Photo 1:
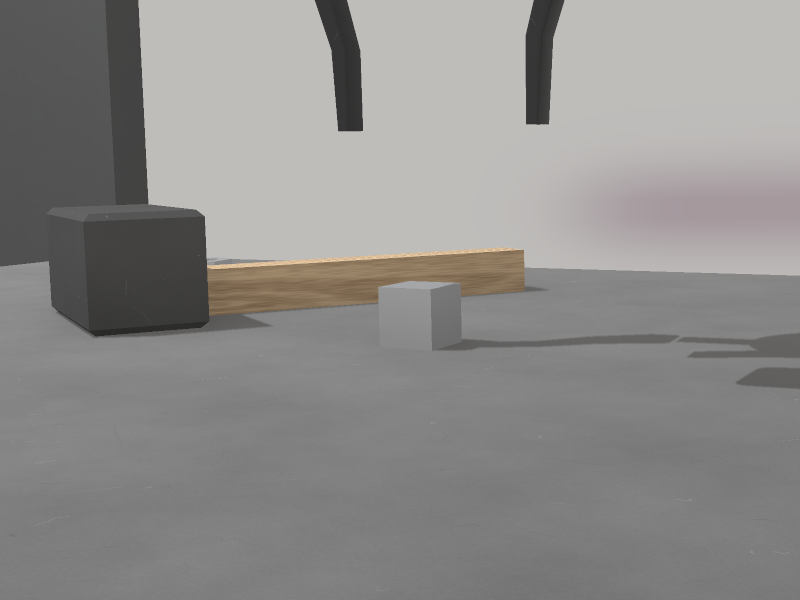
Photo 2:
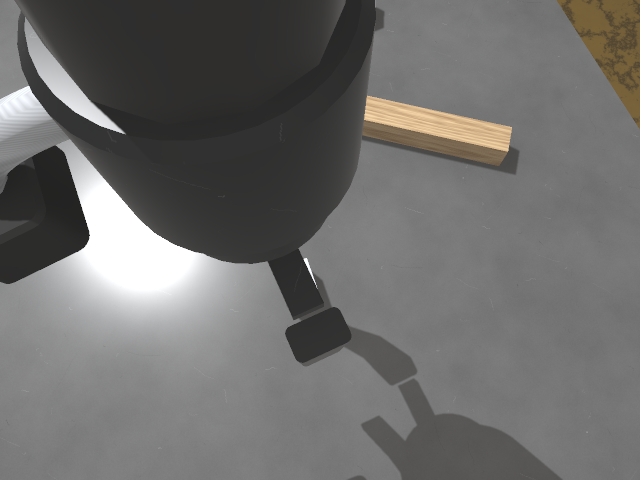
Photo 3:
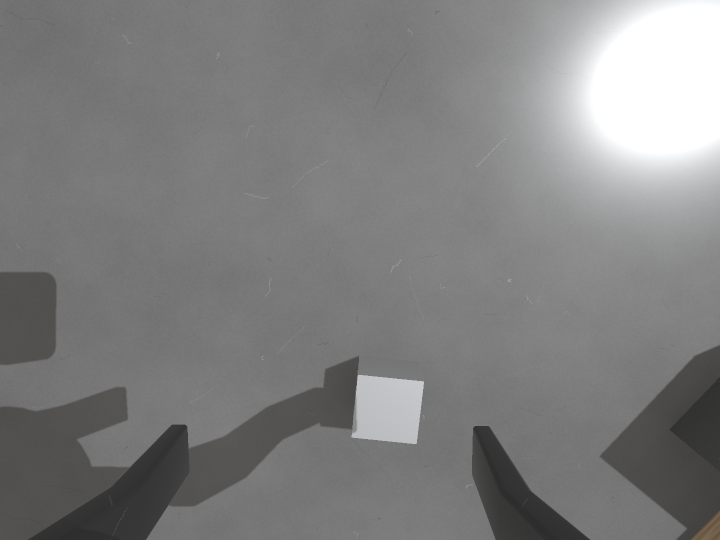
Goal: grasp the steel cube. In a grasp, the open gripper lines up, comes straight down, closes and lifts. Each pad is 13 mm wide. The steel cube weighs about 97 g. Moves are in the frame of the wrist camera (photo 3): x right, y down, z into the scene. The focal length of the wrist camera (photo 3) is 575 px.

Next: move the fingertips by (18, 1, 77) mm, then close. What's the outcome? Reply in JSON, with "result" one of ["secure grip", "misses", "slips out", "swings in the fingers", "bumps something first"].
{"result": "secure grip"}

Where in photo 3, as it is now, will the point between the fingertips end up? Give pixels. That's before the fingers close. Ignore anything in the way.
(386, 390)

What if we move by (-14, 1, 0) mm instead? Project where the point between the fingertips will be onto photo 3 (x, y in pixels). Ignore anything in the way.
(272, 455)

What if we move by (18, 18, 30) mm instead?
(395, 481)
